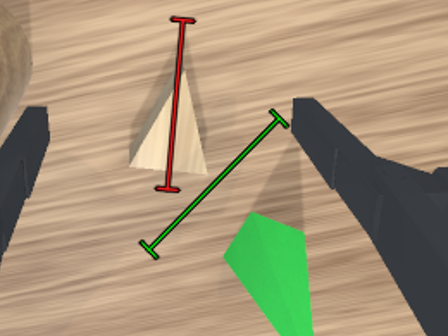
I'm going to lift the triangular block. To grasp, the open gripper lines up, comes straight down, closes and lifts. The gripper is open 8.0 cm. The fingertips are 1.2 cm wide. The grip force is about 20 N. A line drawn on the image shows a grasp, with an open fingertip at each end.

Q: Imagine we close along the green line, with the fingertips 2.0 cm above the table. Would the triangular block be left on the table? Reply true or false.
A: true
